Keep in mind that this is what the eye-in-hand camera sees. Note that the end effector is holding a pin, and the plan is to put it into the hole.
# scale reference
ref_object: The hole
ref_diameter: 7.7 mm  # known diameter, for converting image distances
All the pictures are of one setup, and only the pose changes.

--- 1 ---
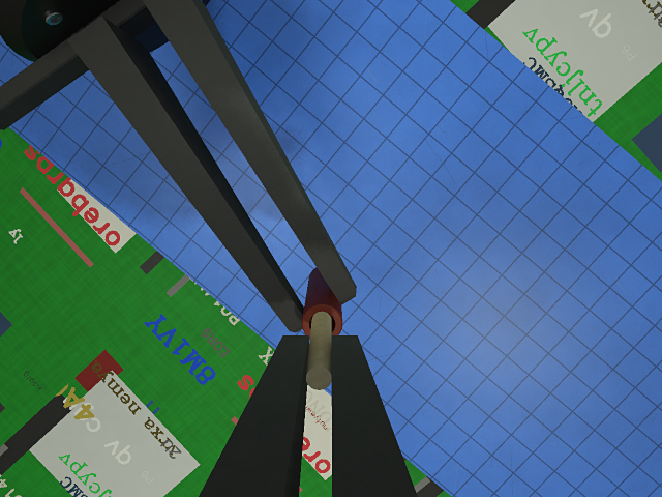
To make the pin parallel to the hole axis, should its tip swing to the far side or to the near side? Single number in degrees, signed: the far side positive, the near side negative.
0
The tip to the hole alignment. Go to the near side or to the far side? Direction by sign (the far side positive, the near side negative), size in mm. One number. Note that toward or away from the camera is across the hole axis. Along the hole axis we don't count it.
1.5
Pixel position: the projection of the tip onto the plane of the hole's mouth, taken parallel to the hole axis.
[321, 319]

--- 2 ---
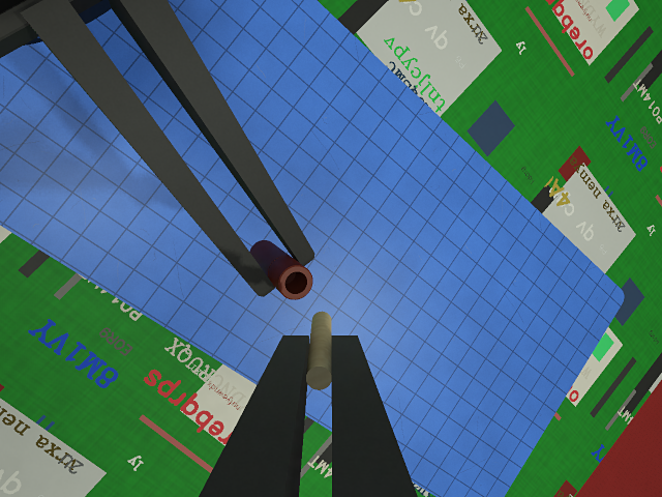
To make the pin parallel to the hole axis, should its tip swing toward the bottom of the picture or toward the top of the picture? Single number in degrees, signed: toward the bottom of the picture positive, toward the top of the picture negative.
0
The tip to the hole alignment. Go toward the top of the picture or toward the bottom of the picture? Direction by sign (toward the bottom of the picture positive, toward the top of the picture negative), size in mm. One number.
-4.7
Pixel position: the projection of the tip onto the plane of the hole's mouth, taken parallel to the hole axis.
[296, 296]

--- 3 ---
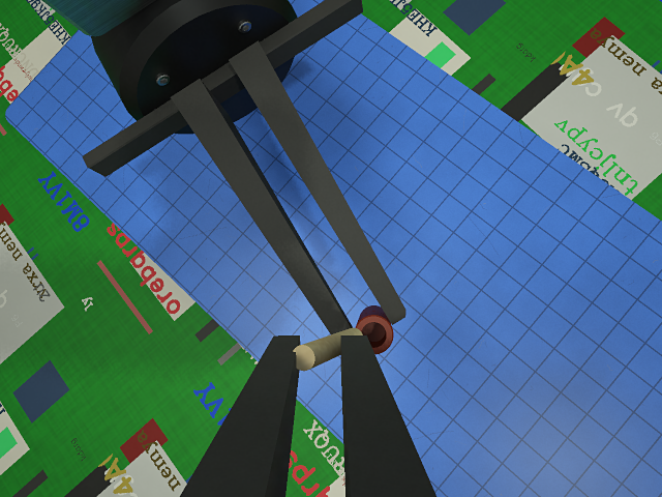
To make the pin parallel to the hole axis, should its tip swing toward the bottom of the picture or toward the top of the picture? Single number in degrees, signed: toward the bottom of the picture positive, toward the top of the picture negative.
0
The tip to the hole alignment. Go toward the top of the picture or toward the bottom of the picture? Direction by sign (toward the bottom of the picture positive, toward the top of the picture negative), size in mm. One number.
0.2
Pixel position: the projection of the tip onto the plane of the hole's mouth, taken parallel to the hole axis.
[355, 334]
